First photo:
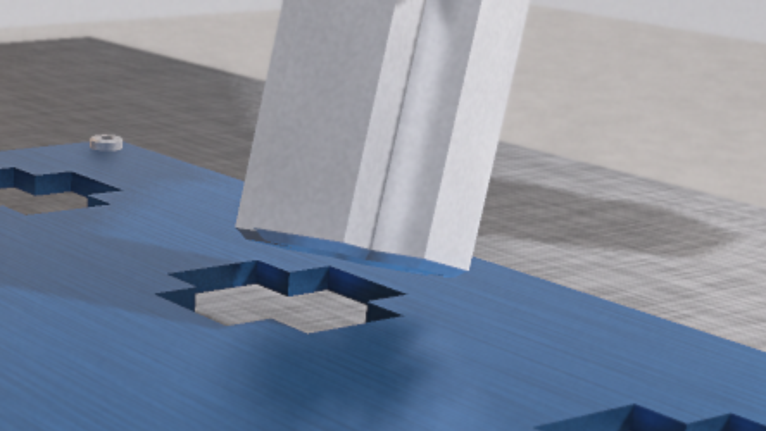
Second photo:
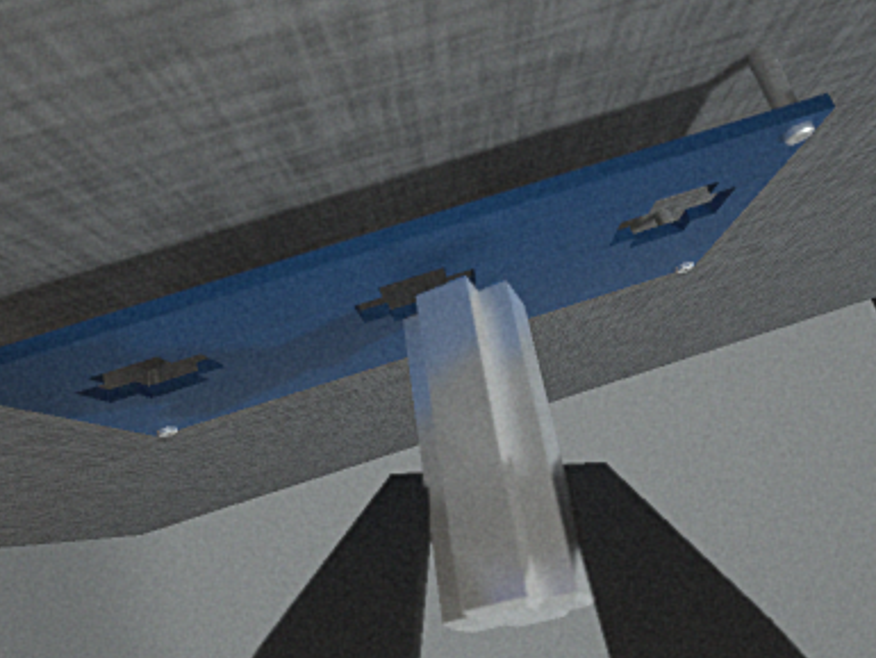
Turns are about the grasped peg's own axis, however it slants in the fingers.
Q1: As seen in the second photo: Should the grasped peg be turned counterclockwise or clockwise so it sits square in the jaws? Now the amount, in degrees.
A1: clockwise, 21 degrees

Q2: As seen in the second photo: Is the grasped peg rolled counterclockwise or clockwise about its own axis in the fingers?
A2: counterclockwise

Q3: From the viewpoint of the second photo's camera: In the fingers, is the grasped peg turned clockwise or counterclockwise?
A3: counterclockwise

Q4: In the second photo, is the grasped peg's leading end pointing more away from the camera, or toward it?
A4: away

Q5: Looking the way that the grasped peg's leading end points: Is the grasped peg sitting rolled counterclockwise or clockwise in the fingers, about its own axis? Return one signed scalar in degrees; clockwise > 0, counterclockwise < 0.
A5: -21
